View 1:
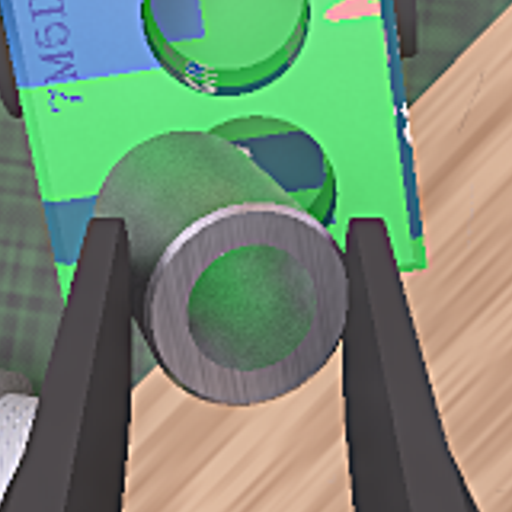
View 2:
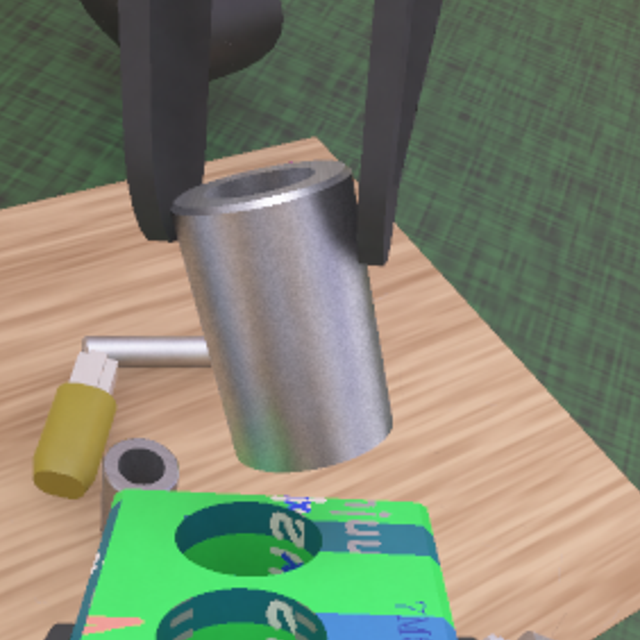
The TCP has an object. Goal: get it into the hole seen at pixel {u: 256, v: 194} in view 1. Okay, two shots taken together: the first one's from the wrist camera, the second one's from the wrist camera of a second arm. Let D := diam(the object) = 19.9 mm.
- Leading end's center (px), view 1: [182, 217]
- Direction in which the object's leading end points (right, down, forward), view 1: [-0.31, -0.27, 0.91]
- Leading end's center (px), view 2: [313, 435]
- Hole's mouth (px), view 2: [249, 536]
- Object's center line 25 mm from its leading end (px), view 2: [268, 223]
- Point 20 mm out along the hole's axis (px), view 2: [251, 397]
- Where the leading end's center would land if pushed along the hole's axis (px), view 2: [307, 554]
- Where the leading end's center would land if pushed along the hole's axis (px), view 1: [188, 174]
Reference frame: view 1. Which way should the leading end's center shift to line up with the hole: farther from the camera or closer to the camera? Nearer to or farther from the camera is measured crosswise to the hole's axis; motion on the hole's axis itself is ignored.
Farther
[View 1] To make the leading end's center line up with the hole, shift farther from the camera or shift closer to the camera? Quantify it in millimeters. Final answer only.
Farther, 2.2 mm
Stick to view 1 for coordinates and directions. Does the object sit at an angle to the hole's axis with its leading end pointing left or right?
Left
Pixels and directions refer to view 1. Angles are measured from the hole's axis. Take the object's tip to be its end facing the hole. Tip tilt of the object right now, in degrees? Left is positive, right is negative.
+15°
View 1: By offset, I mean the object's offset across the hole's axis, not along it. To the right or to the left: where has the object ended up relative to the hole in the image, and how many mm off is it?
To the left, 8.4 mm
